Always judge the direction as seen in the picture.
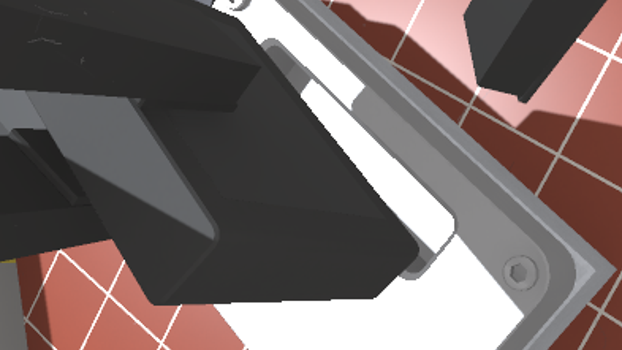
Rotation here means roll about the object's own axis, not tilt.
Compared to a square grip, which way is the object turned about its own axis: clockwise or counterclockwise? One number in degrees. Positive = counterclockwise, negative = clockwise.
-5.5
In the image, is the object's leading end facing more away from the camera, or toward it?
away
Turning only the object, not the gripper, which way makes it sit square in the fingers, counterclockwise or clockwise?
counterclockwise
